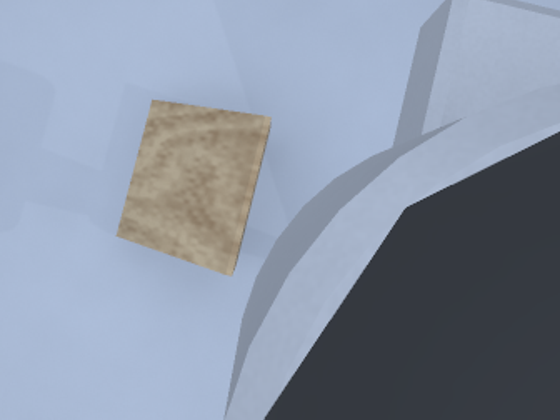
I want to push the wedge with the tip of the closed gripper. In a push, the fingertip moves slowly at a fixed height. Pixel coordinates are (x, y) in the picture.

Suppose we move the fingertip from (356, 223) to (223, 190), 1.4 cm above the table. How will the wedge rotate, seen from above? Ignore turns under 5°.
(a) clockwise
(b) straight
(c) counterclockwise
b
